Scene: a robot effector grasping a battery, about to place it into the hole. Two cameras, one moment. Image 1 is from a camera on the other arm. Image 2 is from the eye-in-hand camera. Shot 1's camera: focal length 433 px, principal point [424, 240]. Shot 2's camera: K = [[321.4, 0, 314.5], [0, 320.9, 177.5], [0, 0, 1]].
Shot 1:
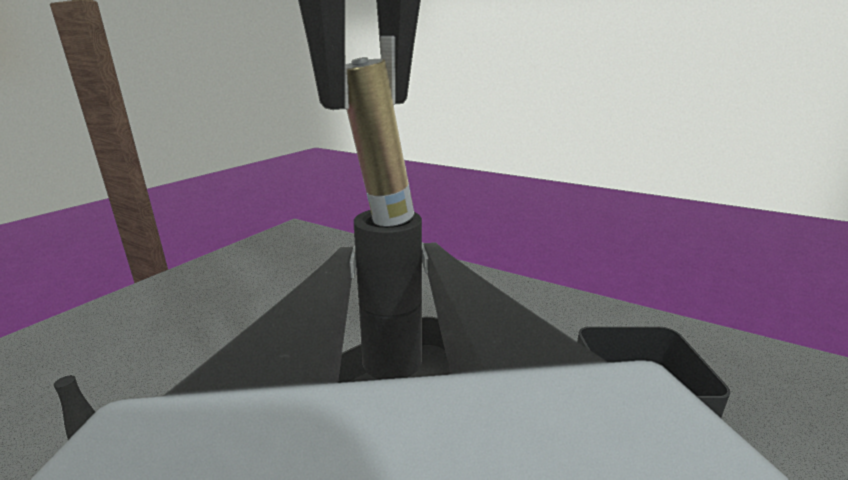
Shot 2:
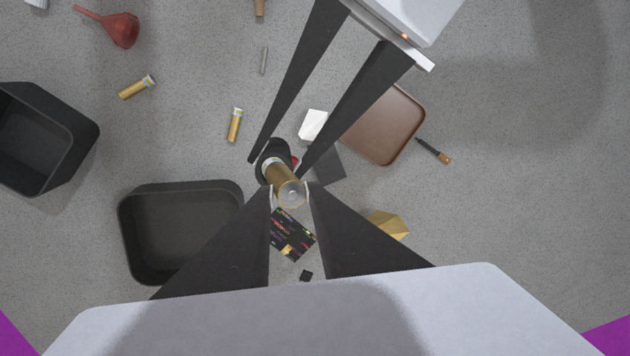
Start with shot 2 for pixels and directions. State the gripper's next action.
Tilt the battery's tail end 11.4° left, pivoting on its tip. Move the battery 0.8 mm right and 2.9 mm away from the camera. Then guide it straight in.

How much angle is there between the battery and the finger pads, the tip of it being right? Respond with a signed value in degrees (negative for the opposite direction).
-11.4
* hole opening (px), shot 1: [387, 218]
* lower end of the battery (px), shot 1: [393, 216]
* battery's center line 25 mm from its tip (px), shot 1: [378, 146]
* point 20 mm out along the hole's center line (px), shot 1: [386, 161]
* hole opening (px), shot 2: [274, 172]
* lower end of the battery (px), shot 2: [273, 168]
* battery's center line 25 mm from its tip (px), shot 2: [281, 179]
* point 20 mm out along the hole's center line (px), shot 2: [273, 181]
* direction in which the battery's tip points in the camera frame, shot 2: [-0.30, -0.28, 0.91]
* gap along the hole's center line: 1.4 mm
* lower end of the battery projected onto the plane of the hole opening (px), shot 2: [273, 167]
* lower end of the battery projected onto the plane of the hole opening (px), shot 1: [393, 220]
